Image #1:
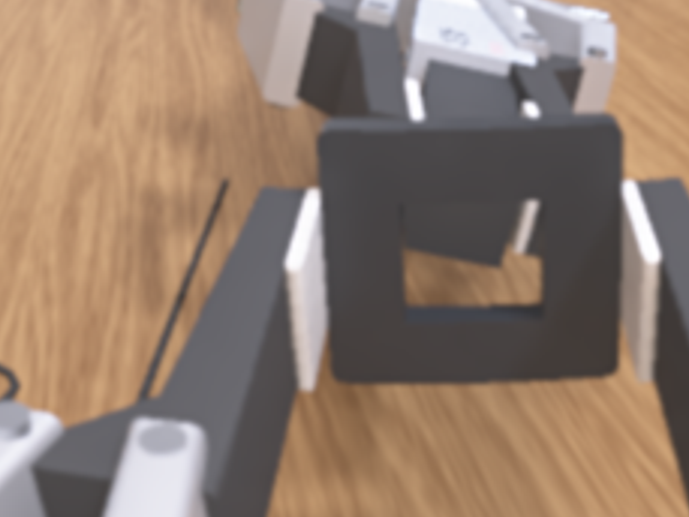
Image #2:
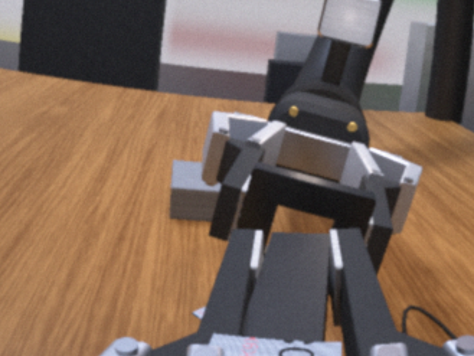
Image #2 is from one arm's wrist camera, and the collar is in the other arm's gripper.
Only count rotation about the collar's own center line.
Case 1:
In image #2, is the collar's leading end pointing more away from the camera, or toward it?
Toward
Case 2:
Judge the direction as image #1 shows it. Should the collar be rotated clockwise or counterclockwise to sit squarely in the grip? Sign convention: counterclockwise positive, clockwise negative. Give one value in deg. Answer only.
0
